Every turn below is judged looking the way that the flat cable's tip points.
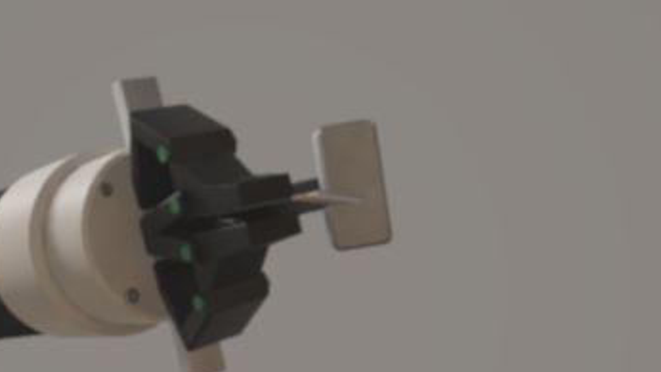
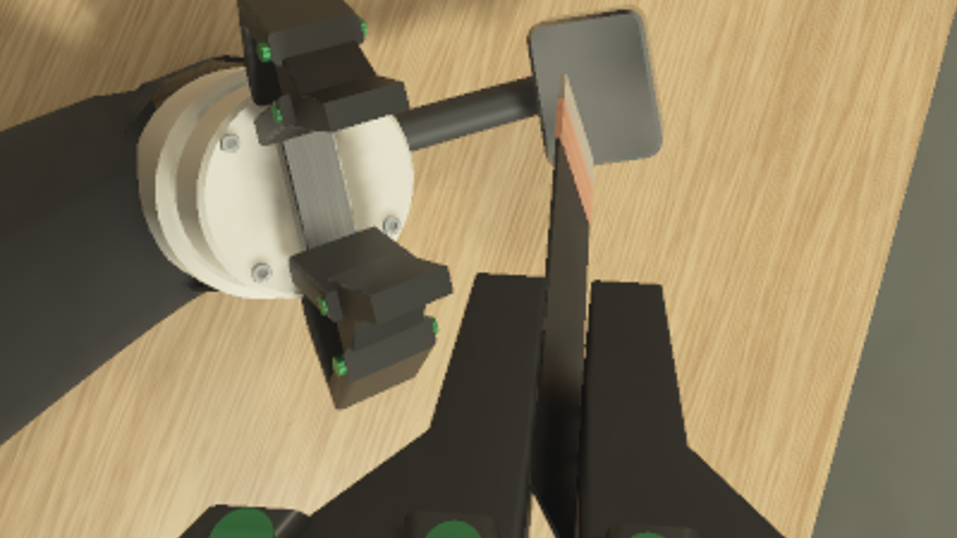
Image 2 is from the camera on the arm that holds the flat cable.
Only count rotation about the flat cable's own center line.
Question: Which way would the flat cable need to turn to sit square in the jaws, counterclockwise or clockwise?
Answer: clockwise
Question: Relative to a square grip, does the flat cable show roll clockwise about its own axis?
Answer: no
